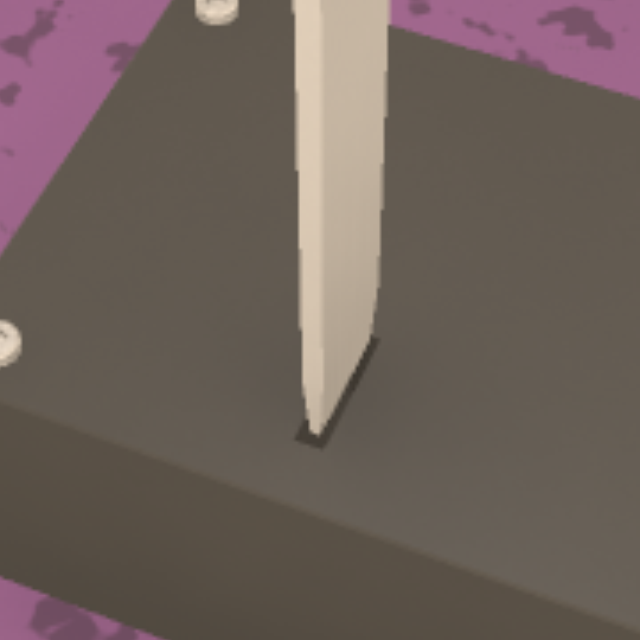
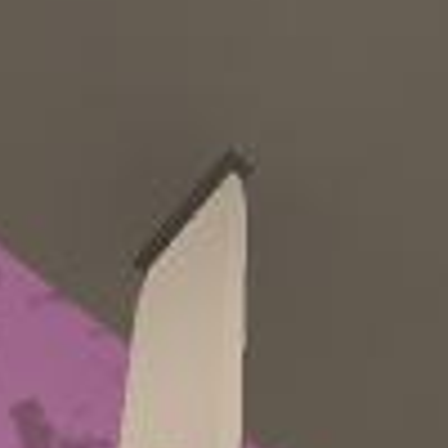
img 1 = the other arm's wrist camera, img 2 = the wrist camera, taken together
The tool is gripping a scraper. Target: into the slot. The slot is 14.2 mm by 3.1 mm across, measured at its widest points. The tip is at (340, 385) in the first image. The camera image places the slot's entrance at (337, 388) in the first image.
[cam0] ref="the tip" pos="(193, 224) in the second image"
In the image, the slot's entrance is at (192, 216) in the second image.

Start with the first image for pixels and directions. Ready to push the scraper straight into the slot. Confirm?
Yes. It's lined up and straight, so push it straight in.
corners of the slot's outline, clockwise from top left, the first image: (351, 329), (381, 339), (323, 450), (293, 439)
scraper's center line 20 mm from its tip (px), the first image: (342, 243)
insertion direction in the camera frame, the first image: [0.01, 0.49, 0.87]
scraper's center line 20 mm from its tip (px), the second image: (186, 314)
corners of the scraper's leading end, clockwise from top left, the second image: (232, 171), (240, 178), (156, 276), (148, 269)
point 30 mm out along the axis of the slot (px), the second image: (181, 356)
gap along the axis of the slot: 1.0 mm
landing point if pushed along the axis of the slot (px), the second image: (193, 220)
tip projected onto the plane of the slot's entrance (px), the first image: (340, 391)
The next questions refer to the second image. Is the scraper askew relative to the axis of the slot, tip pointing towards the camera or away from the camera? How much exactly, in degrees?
0 deg
